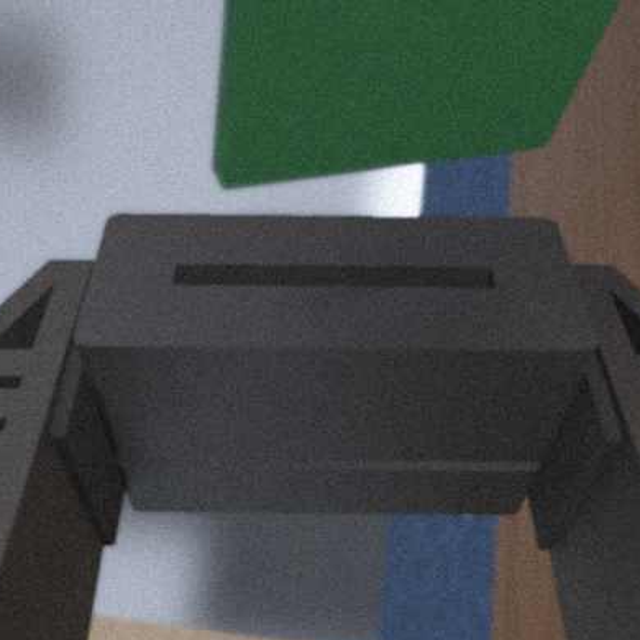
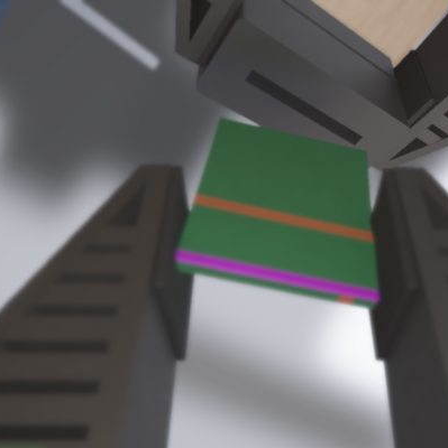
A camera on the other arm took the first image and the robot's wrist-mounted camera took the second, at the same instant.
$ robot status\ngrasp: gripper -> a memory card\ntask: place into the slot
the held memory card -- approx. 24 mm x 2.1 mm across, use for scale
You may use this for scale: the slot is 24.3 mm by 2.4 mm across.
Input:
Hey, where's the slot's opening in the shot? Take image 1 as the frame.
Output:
(333, 275)
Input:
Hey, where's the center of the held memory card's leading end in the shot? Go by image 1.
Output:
(390, 159)
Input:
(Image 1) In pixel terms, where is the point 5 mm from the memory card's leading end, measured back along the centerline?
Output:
(412, 90)
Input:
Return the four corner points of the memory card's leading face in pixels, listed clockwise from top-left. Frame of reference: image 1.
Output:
(211, 170), (529, 131), (544, 150), (222, 193)
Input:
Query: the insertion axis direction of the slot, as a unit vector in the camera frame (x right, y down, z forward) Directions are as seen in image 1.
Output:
[-0.01, 0.63, 0.77]
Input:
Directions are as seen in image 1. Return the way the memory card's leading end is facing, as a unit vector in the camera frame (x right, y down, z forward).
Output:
[-0.16, 0.58, 0.80]
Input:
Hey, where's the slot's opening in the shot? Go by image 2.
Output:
(307, 110)
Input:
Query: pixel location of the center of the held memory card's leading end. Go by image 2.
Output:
(293, 139)
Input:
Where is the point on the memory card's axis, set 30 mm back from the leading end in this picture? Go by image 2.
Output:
(278, 273)
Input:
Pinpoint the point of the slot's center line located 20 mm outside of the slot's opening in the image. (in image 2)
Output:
(313, 191)
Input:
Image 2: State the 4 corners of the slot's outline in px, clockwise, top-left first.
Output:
(252, 69), (363, 137), (354, 145), (244, 80)
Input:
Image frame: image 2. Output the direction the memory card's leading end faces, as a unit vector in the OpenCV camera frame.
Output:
[0.09, -0.71, 0.69]
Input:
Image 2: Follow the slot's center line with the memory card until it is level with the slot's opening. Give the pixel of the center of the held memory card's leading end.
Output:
(291, 101)
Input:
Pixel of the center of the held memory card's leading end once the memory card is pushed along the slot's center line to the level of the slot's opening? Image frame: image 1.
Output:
(377, 274)
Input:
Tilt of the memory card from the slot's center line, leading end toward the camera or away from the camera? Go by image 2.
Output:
Away
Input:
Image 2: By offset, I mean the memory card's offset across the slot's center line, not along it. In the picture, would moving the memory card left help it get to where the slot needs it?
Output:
No
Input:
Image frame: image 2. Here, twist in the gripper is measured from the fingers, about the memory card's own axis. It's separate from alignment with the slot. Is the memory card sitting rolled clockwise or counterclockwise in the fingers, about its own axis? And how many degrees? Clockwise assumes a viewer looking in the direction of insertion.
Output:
Clockwise, 10°
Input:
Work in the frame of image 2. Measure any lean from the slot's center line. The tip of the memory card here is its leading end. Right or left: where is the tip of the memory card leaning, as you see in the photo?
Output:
right
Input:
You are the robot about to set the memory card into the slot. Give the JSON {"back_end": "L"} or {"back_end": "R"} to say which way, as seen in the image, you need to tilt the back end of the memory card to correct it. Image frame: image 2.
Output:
{"back_end": "R"}
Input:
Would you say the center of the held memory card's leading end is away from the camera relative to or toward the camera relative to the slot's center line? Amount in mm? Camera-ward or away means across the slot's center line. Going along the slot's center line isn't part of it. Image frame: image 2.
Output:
Toward, 2.0 mm
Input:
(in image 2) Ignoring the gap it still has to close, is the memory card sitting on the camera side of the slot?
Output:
Yes
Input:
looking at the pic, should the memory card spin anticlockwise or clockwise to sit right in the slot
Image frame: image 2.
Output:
clockwise
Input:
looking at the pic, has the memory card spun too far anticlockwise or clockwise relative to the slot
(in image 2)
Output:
anticlockwise
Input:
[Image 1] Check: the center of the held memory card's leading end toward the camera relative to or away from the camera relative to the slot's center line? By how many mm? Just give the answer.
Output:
Away, 0.5 mm
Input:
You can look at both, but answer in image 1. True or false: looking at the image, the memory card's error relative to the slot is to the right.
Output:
True
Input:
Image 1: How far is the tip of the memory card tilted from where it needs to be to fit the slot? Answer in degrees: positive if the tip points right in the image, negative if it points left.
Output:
-9°
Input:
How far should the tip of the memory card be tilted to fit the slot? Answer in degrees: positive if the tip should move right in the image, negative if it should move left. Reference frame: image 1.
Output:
+9°
